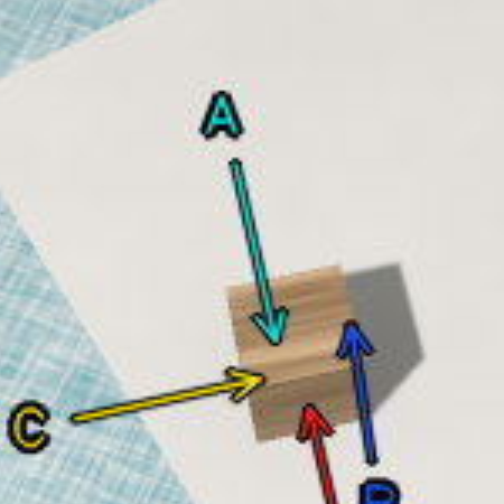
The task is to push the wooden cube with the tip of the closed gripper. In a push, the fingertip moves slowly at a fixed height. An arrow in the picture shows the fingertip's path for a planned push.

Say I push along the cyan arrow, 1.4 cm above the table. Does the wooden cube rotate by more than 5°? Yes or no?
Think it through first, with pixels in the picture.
The push goes from (235, 163) to (275, 340).
In the picture, it goes mostly down.
The center of mass is at (298, 354). Projected to the push's height, it's at (297, 347).
The push's line passes left of the center of mass.
Pushing down, left of the center of mass, turns it counterclockwise.
Answer: Yes
